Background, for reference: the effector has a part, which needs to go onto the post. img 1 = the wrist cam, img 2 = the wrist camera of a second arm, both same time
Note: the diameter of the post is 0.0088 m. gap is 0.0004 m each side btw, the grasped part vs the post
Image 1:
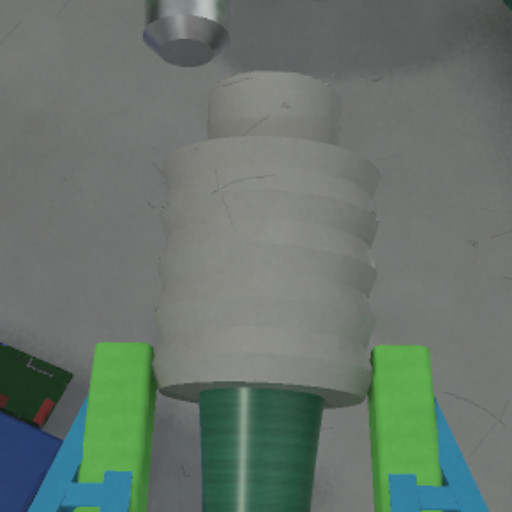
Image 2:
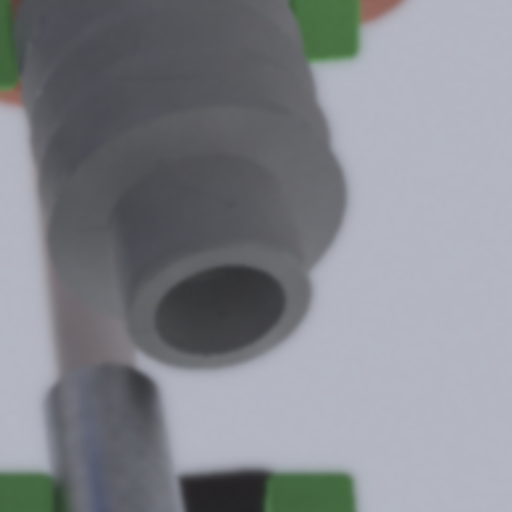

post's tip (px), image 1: (186, 53)
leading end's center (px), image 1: (275, 96)
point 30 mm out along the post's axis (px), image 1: (181, 341)
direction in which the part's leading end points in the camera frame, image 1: [0.04, -0.99, 0.12]
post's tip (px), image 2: (99, 390)
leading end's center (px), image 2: (220, 311)
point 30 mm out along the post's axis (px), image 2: (61, 123)
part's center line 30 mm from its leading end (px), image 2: (150, 26)
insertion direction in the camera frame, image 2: [0.13, 0.79, -0.60]
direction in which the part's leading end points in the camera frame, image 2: [0.17, 0.84, -0.52]
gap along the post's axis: 2.5 mm
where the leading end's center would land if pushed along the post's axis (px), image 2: (225, 337)
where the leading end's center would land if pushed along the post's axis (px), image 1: (275, 74)

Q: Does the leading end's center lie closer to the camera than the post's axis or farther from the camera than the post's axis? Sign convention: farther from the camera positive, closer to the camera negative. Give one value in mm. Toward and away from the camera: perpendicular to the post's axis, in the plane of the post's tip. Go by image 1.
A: 3.9

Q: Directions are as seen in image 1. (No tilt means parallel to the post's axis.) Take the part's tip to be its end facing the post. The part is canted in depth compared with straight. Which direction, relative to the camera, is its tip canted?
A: Toward the camera

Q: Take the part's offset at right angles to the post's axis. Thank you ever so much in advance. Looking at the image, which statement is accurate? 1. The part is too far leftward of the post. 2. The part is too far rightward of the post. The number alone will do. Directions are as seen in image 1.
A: 2

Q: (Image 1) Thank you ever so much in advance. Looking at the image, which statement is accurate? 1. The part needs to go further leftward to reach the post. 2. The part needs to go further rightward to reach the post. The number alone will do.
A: 1

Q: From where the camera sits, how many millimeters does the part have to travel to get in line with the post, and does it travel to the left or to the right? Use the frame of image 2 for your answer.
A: 9.4 mm, to the left
